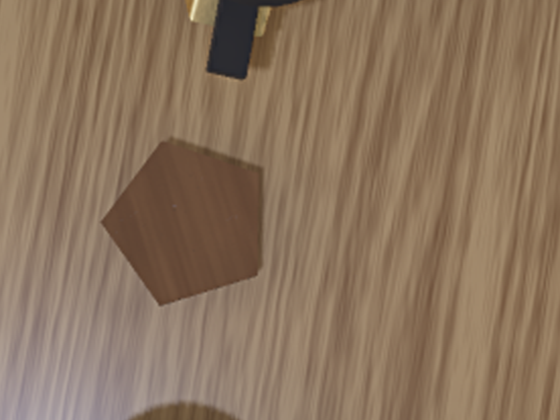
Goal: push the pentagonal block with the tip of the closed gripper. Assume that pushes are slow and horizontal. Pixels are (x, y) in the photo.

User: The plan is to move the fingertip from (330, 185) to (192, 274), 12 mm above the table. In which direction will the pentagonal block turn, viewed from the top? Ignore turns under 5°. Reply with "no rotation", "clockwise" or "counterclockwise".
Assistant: clockwise
